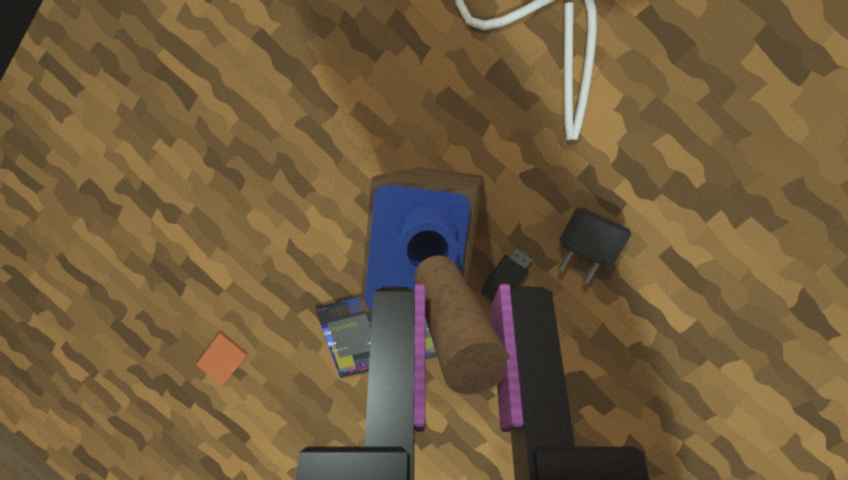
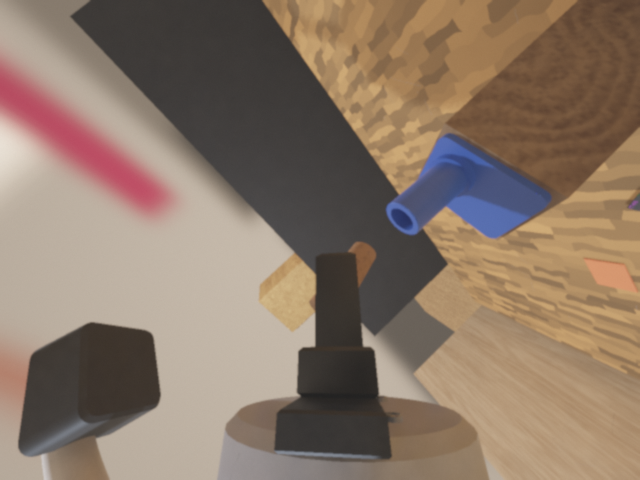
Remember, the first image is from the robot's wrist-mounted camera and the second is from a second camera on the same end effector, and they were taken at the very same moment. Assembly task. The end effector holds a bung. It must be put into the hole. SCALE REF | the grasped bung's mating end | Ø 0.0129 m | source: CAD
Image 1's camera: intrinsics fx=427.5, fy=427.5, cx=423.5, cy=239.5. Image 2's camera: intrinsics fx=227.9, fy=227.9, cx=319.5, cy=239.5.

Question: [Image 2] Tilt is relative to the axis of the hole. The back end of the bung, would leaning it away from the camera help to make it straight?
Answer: Yes
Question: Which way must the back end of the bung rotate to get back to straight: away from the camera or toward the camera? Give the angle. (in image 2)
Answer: Away from the camera, 16.8°
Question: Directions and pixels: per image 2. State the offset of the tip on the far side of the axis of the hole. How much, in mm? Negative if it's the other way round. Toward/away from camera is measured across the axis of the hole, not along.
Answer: -1.9
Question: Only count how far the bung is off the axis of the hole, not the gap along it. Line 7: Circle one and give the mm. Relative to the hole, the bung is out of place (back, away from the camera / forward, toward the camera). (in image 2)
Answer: Forward, toward the camera, 1.9 mm
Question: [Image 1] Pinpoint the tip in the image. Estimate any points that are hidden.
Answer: (435, 274)
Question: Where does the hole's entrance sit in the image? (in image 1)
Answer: (427, 250)
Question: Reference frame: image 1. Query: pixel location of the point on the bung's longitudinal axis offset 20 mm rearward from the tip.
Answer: (456, 322)
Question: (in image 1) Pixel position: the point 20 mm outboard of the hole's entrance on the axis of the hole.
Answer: (428, 267)
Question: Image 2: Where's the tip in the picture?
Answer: (364, 251)
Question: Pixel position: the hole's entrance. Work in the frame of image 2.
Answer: (401, 219)
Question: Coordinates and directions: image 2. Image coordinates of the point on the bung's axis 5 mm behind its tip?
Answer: (359, 258)
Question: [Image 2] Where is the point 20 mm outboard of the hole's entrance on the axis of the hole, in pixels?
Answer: (373, 244)
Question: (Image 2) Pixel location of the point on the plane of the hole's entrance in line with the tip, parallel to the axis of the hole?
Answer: (402, 217)
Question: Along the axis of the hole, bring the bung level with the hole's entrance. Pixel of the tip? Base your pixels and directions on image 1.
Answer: (433, 251)
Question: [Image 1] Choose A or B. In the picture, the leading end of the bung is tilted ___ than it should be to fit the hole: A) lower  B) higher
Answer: B
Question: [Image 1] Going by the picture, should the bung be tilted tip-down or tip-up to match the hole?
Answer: tip-down
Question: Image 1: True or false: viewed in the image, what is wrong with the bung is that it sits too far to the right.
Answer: True
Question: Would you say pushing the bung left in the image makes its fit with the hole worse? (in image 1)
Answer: No
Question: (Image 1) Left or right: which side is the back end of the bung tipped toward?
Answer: Right
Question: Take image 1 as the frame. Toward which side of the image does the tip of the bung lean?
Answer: Left
